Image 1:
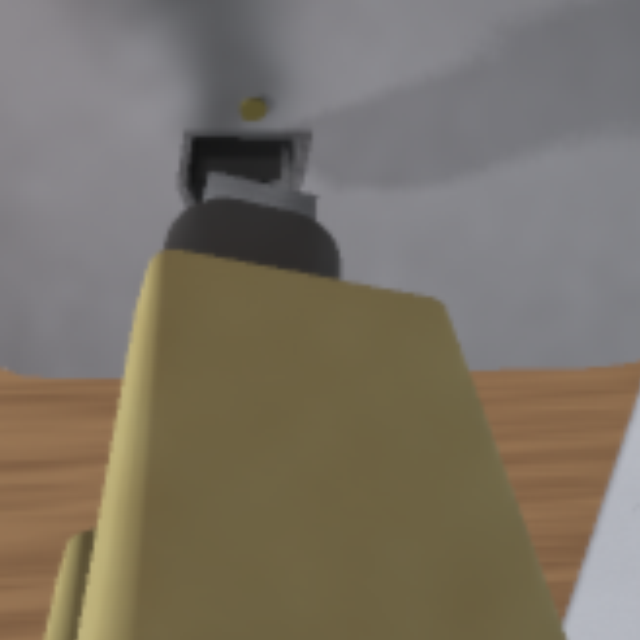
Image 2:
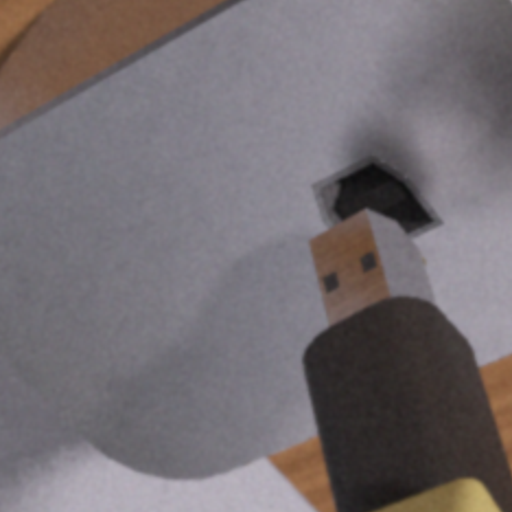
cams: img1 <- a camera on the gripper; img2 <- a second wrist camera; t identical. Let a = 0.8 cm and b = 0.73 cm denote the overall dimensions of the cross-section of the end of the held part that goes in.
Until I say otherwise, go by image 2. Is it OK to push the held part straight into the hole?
No. Swing the held part's back end 25 degrees to the left and 3 degrees nearer to the camera, pivoting on its tip. Roll it 7 degrees anticlockwise, as seen from its back end. Then push it straight in.
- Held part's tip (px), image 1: (251, 228)
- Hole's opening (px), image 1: (241, 176)
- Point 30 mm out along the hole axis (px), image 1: (306, 488)
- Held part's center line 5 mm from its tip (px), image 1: (248, 253)
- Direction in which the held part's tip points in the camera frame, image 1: [0.00, -0.26, 0.97]
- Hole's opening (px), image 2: (371, 207)
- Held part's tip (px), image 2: (358, 245)
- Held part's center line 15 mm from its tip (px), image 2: (395, 381)
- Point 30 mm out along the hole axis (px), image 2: (289, 443)
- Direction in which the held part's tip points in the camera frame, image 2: [-0.27, -0.73, 0.63]
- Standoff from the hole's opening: 6 mm
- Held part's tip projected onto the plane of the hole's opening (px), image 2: (371, 207)
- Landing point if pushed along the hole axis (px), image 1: (241, 176)
